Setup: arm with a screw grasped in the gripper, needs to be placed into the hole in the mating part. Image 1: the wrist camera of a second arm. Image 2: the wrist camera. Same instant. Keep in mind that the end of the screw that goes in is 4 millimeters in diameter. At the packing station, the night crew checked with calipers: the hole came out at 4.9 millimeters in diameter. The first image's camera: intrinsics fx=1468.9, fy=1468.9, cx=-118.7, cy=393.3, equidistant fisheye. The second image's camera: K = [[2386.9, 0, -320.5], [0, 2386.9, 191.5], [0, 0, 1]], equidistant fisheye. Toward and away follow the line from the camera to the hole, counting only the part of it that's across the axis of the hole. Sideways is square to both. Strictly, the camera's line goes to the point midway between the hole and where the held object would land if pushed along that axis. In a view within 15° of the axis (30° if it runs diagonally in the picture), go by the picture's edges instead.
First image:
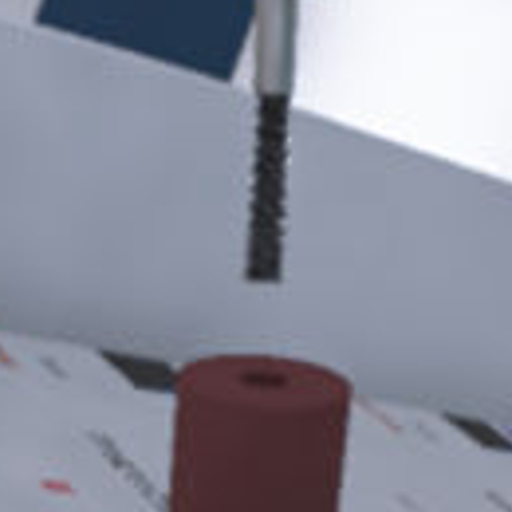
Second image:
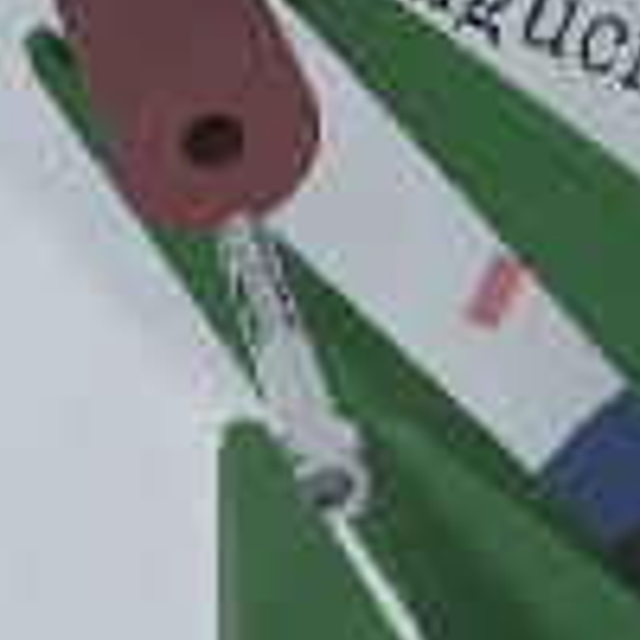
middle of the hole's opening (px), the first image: (264, 379)
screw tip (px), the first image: (262, 281)
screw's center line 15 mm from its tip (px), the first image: (272, 115)
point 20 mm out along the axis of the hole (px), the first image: (279, 167)
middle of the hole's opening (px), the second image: (214, 141)
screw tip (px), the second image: (240, 237)
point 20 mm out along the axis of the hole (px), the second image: (274, 297)
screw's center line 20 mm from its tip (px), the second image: (291, 384)
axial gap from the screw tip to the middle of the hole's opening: 9.8 mm
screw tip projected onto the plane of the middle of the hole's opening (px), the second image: (213, 165)
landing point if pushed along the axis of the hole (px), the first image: (254, 385)

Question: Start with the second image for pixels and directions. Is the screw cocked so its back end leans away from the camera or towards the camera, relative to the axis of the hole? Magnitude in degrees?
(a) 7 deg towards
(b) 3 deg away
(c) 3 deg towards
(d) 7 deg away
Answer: a

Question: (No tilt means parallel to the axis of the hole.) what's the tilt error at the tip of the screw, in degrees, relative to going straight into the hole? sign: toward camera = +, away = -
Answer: -7°

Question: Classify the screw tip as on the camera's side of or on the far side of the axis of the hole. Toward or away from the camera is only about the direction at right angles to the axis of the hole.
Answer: far side
